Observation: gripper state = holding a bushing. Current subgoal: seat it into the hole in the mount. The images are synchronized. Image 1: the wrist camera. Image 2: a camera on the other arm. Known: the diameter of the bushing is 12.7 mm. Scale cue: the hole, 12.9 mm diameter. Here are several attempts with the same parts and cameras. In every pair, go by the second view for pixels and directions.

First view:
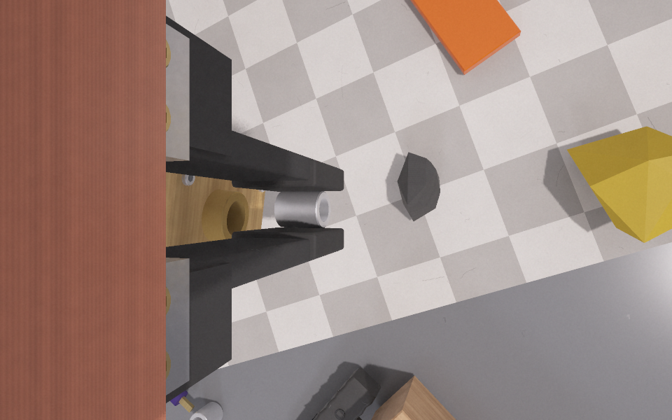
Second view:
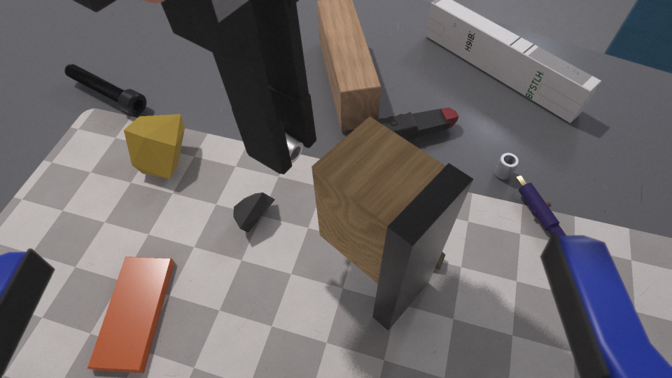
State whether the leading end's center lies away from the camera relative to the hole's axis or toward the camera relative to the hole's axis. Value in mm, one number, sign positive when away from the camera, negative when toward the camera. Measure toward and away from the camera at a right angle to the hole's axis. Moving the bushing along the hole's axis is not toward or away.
-2.2
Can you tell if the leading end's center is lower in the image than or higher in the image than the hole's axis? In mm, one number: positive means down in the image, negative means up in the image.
4.9
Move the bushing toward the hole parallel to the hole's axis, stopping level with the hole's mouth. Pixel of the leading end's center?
[321, 172]
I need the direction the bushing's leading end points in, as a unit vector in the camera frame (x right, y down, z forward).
[0.80, 0.53, -0.28]
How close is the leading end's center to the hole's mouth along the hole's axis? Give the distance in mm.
18.0 mm

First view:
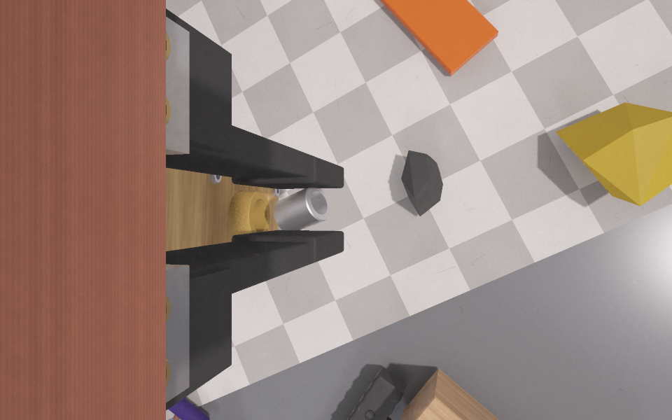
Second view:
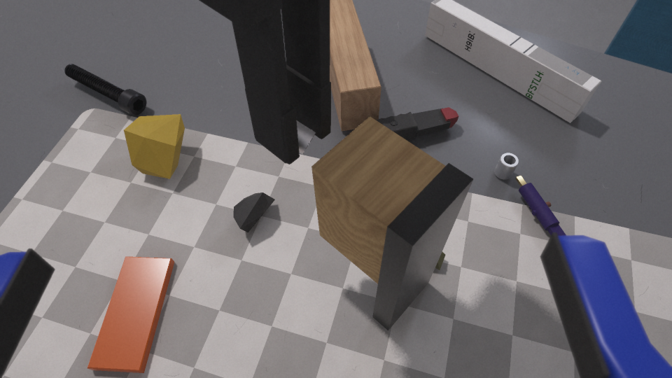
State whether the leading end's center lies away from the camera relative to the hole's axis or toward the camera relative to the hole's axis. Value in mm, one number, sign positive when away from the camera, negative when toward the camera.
-5.4
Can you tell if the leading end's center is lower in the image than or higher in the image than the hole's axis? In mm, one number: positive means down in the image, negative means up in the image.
-3.1
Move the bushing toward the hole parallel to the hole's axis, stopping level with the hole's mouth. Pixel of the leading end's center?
[328, 158]
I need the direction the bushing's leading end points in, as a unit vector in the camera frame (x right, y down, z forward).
[0.84, 0.53, 0.09]
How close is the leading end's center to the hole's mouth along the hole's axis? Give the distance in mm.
13.3 mm
